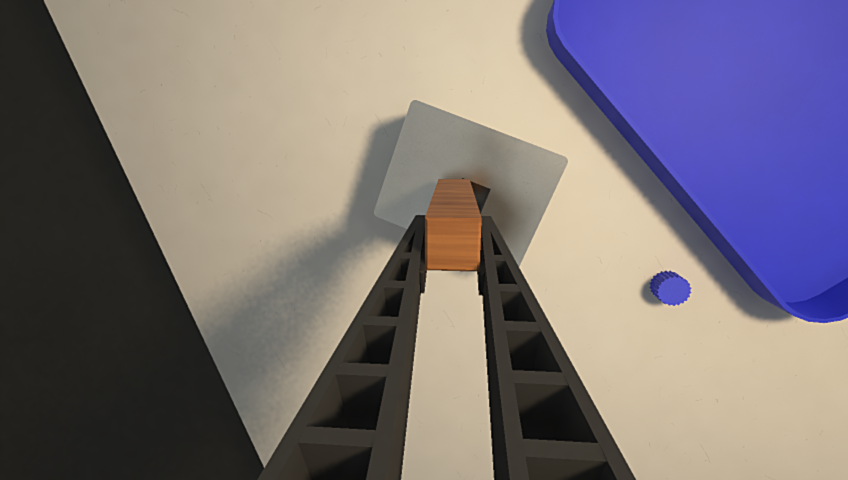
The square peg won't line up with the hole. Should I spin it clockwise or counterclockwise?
Spin it 20.1° clockwise.
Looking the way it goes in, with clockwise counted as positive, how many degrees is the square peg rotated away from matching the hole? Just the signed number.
-20.1
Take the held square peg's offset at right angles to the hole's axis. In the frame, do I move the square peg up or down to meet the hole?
down
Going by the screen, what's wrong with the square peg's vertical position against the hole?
It's high
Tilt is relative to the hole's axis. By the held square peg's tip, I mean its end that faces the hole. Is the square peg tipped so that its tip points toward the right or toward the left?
Its tip points toward the left.
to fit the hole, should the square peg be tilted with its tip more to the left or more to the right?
right
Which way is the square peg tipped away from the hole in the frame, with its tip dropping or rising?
rising
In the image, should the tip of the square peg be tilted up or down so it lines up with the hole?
down
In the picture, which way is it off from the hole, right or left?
left
